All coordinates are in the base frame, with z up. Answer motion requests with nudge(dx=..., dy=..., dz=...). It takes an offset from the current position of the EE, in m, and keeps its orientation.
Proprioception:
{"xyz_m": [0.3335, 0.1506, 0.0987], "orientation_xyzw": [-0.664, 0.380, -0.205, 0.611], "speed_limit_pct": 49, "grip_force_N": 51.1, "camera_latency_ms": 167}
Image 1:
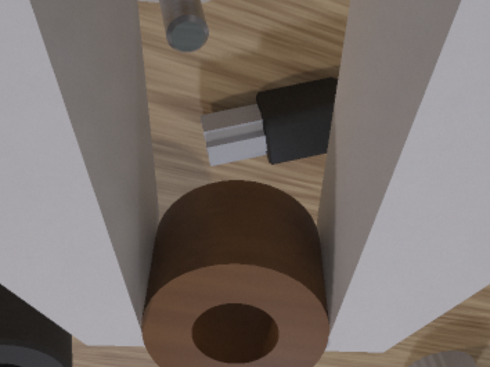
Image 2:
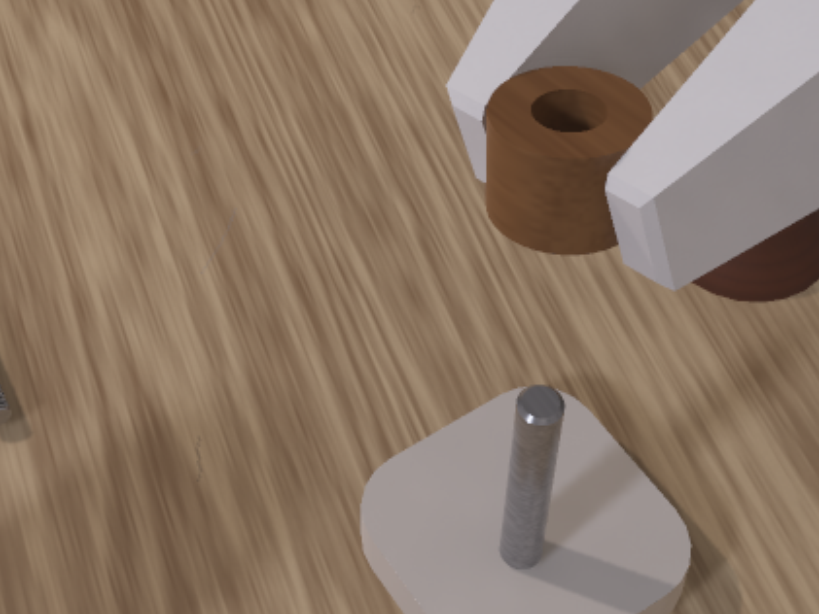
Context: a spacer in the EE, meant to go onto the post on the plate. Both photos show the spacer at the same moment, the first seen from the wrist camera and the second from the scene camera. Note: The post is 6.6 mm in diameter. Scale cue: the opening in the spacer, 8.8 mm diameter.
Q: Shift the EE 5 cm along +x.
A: nudge(dx=0.0500, dy=0.0000, dz=0.0000)
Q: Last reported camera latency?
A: 167 ms
